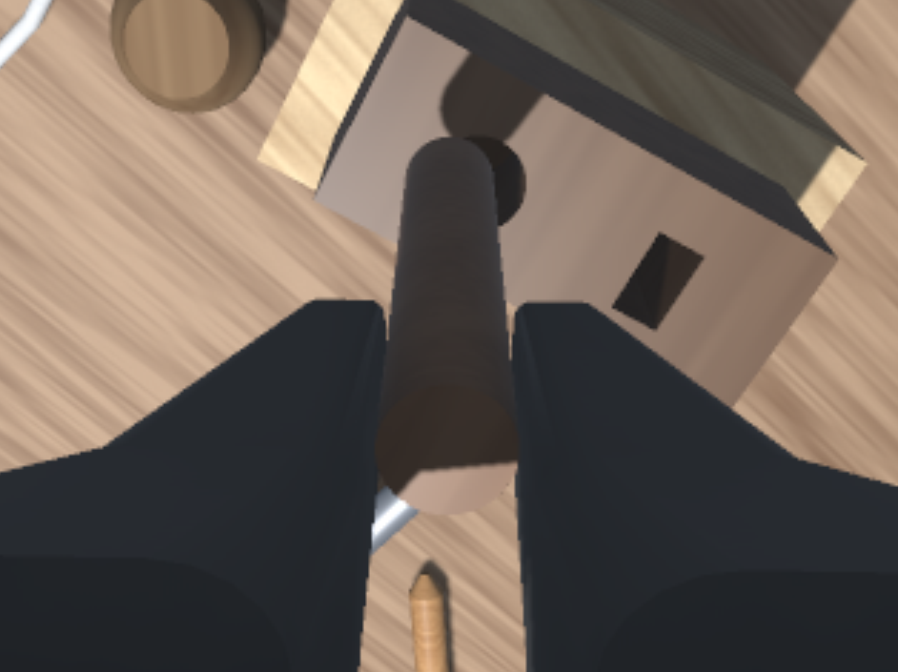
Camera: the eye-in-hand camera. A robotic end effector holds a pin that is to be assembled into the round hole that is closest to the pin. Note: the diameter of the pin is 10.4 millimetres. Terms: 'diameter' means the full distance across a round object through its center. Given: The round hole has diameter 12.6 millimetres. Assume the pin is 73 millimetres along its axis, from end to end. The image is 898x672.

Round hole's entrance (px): (477, 184)
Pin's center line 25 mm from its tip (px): (448, 246)
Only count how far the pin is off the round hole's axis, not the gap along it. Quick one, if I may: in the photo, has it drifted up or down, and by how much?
Up, 4 mm
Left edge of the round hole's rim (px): (428, 184)
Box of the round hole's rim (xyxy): [429, 135, 526, 232]
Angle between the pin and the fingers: 0°
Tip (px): (449, 181)
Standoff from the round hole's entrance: 14 mm
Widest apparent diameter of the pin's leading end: 88 px
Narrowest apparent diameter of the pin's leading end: 87 px
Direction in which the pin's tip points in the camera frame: [0.04, -0.47, 0.88]
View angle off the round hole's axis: 15°
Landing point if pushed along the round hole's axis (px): (449, 151)
